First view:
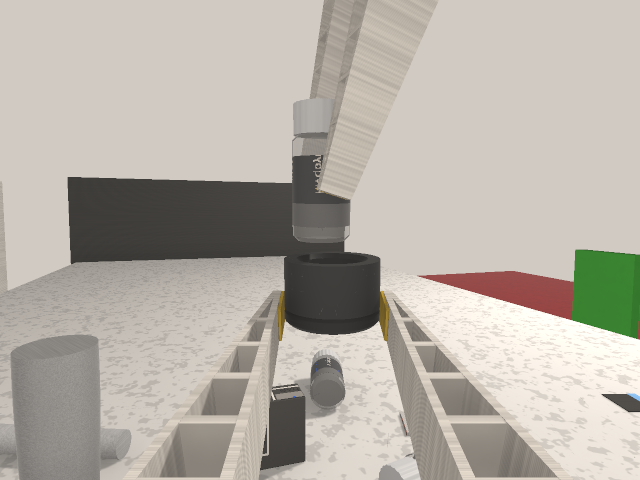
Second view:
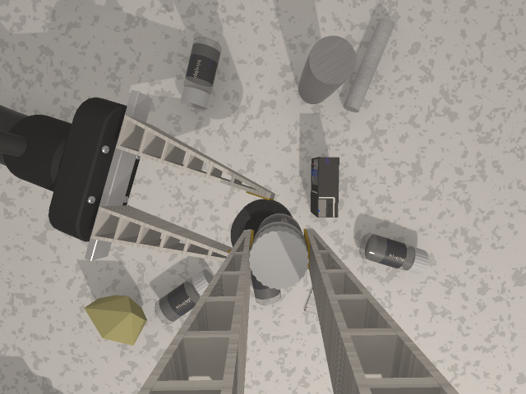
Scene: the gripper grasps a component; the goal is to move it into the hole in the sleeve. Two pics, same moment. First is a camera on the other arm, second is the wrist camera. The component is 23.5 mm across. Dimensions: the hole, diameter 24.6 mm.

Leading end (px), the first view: (321, 239)
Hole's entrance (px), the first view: (332, 258)
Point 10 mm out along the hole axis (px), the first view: (332, 232)
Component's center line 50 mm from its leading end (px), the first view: (321, 114)
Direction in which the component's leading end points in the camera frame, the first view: [0.00, 0.99, 0.14]
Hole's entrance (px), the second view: (264, 235)
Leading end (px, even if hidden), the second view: (279, 234)
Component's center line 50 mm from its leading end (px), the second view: (278, 257)
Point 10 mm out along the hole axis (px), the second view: (263, 239)
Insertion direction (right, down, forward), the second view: [0.02, -0.07, 1.00]
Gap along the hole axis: 6.6 mm
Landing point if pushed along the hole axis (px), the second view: (279, 232)
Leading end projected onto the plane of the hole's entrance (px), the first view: (321, 255)

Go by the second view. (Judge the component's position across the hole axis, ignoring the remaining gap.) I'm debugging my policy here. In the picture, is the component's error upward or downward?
Upward

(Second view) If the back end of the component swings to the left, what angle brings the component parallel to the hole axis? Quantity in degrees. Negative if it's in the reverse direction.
-2

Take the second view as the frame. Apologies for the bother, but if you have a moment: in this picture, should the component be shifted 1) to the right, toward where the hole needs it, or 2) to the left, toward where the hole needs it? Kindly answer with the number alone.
2
